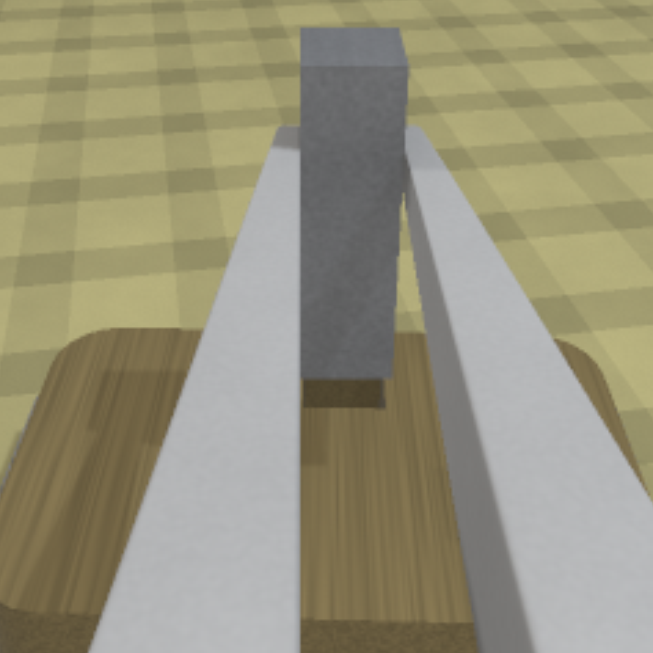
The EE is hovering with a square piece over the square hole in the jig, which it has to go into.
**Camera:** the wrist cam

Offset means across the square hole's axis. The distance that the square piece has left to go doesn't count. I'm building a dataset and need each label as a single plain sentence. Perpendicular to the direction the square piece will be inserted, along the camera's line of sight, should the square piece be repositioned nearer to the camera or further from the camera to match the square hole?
It should be repositioned further from the camera.
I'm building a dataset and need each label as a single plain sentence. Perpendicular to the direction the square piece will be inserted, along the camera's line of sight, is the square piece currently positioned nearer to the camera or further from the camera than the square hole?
It is positioned nearer to the camera.
